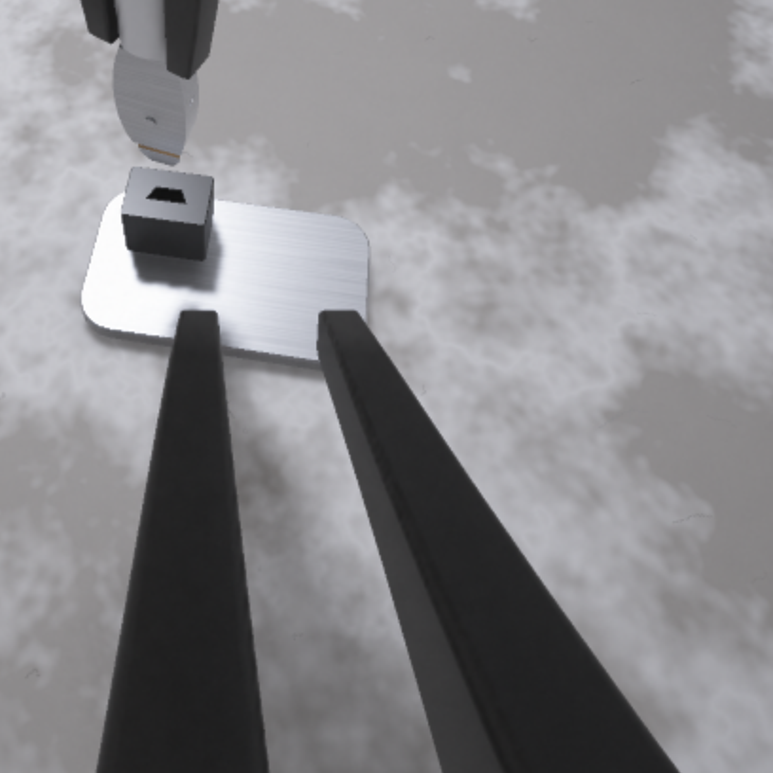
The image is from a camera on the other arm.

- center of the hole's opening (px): [167, 194]
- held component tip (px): [163, 160]
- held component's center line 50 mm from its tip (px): [150, 37]
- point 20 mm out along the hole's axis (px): [164, 157]
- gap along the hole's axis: 20.7 mm
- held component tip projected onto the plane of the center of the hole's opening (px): [166, 198]

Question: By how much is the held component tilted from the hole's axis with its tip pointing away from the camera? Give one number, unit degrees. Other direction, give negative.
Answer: -1

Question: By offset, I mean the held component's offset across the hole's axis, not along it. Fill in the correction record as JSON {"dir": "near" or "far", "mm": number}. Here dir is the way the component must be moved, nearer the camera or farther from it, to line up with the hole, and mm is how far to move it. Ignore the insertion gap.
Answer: {"dir": "far", "mm": 1.5}

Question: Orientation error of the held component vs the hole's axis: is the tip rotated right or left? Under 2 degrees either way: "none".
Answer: none

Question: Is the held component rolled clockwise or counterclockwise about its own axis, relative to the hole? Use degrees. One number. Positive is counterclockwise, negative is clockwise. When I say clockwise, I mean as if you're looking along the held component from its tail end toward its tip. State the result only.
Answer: -11

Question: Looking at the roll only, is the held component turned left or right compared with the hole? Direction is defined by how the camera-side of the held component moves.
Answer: left
